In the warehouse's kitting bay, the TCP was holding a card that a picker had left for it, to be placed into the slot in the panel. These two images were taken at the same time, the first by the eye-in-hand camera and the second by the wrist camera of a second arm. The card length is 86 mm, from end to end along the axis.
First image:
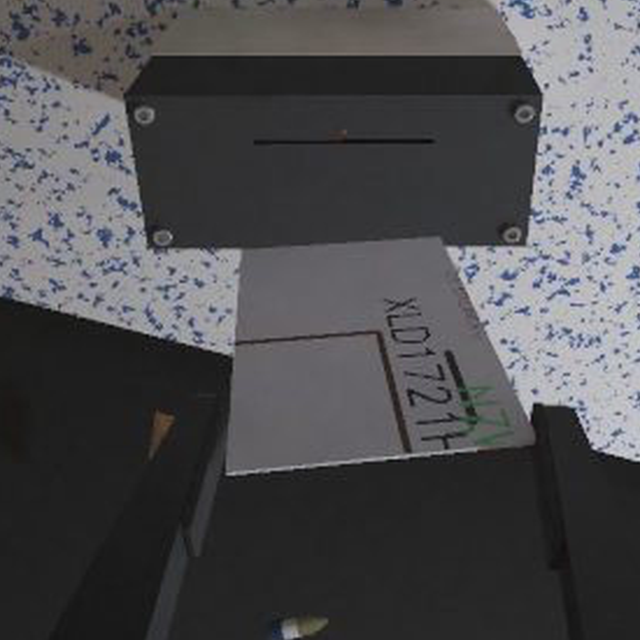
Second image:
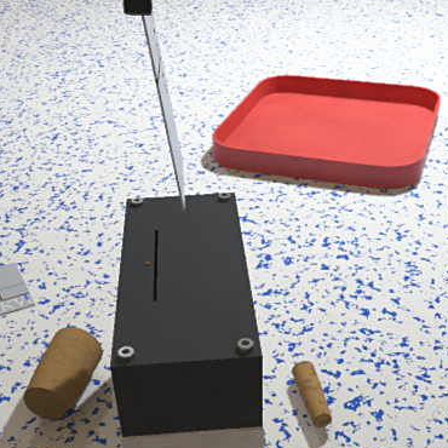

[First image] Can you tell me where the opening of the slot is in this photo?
(344, 141)

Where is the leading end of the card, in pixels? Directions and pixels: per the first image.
(342, 244)

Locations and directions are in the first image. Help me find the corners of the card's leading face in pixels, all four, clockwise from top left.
(246, 249), (434, 236), (434, 239), (246, 252)

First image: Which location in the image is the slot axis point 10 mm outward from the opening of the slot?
(343, 156)

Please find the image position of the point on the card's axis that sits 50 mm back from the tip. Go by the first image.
(362, 344)

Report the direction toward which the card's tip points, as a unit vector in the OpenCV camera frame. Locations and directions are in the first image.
[-0.14, -0.37, 0.92]

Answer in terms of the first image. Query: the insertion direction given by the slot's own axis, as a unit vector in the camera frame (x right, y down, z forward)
[-0.03, -0.48, 0.88]

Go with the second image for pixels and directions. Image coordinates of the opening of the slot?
(155, 262)

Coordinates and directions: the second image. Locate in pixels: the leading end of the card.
(182, 184)

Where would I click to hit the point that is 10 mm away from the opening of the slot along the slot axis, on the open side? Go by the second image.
(153, 242)

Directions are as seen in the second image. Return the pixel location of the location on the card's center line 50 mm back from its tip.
(156, 54)

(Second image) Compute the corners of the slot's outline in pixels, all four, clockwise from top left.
(154, 231), (158, 230), (156, 299), (153, 299)

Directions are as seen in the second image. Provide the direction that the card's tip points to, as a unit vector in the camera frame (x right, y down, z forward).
[0.16, 0.86, 0.49]

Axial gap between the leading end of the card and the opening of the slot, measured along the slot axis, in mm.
36 mm

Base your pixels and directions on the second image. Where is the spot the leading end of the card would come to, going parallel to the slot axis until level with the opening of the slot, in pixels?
(188, 261)

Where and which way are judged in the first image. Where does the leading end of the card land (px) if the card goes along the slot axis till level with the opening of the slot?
(344, 182)

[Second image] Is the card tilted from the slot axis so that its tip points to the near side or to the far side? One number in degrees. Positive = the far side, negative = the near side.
-7

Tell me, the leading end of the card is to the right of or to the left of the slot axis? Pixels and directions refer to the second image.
right

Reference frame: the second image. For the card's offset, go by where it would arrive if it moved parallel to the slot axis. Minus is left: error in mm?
14 mm

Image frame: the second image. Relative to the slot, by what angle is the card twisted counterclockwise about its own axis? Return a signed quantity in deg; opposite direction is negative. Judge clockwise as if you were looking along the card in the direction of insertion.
0

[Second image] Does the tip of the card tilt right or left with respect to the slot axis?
right

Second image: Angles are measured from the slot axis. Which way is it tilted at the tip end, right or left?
right
